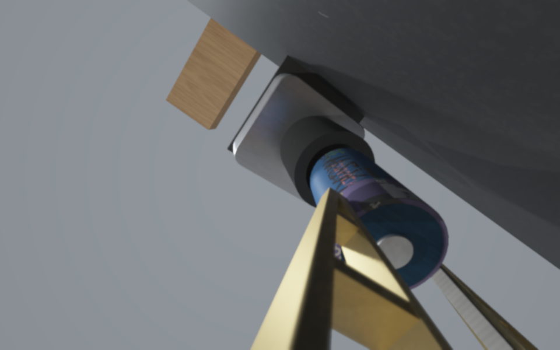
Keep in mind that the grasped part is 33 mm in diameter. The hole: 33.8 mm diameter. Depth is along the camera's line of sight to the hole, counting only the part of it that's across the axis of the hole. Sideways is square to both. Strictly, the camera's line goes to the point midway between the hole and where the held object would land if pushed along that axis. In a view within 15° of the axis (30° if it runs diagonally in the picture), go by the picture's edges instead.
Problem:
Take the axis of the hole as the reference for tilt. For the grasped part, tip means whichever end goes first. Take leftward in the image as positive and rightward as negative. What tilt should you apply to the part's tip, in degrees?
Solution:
4°
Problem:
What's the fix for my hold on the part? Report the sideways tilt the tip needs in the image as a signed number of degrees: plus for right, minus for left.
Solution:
-4°
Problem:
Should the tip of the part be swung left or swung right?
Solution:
It should be swung left.
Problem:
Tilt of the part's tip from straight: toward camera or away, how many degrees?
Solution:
Away, 9°
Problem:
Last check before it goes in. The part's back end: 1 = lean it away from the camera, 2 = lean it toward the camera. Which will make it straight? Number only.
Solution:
1
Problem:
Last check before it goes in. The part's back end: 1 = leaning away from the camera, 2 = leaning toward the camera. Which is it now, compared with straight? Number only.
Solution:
2
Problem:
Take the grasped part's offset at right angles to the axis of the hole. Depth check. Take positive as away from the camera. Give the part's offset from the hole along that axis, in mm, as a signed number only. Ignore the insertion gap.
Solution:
-2
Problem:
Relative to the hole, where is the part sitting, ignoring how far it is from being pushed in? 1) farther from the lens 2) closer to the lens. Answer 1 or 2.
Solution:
2
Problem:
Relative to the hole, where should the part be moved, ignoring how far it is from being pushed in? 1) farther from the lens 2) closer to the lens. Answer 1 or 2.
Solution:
1
